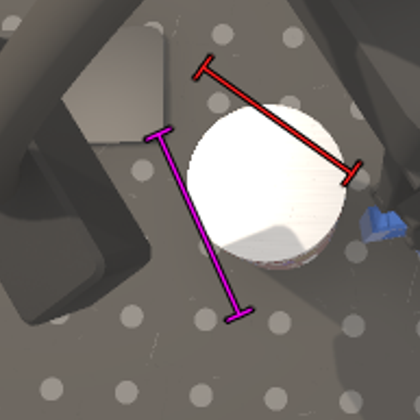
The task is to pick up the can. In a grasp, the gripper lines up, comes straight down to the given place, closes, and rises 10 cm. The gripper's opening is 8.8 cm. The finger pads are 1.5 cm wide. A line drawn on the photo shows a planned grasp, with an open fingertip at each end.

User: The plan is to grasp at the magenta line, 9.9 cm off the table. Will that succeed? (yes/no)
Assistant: no
